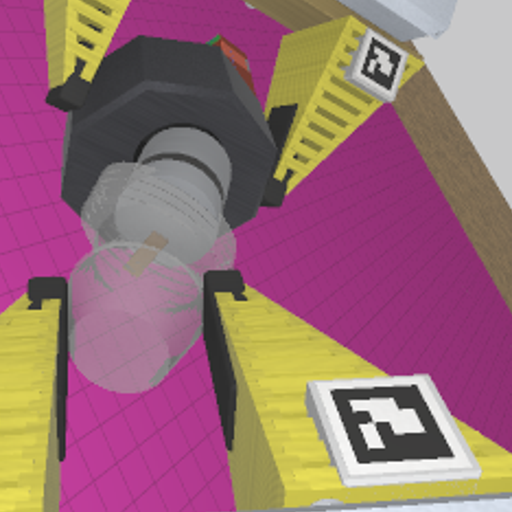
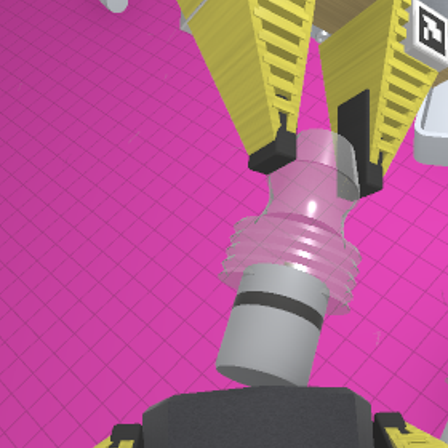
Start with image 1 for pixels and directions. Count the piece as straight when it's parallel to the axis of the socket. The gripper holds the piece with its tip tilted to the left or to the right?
The tip is tilted to the right.
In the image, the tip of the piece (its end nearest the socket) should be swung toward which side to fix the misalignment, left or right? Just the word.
left
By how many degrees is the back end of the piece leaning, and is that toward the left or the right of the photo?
14°, toward the left.
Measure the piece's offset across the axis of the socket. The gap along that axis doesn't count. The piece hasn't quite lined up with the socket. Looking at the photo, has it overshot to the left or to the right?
It has overshot to the right.
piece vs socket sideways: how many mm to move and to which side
1.5 mm, left
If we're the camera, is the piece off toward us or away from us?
toward us
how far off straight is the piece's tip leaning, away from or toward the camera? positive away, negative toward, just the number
+11°
